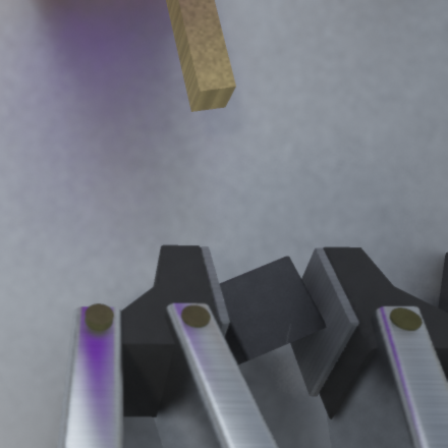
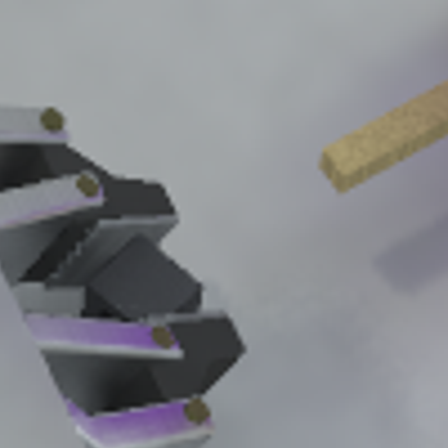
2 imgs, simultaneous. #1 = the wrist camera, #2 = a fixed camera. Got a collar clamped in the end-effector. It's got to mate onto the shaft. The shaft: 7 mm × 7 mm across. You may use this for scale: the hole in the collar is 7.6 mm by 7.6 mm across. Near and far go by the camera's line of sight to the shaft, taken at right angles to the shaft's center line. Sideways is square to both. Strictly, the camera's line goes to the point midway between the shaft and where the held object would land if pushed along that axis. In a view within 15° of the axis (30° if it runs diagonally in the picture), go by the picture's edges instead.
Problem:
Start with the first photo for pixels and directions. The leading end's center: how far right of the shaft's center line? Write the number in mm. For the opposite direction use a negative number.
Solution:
-3.4

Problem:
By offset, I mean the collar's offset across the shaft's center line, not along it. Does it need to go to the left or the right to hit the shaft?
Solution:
right

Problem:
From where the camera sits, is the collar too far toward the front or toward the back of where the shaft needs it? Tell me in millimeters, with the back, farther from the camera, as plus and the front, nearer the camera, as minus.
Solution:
+7.7 mm

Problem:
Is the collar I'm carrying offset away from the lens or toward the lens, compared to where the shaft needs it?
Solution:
It's offset away from the lens.
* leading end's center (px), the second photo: (168, 278)
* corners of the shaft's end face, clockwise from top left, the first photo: (199, 91), (236, 86), (225, 107), (191, 112)
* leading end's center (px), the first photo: (236, 282)
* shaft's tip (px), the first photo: (213, 99)
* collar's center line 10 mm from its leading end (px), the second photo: (131, 313)
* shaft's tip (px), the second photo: (331, 171)
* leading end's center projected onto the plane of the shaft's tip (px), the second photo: (325, 192)

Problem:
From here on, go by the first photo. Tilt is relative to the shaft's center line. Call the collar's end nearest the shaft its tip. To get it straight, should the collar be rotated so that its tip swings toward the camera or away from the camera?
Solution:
Away from the camera

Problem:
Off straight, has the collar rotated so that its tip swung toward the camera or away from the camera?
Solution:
Toward the camera
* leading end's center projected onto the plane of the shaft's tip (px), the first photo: (200, 123)
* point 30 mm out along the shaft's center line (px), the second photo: (195, 246)
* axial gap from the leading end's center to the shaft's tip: 34.8 mm
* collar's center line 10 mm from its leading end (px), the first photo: (260, 329)
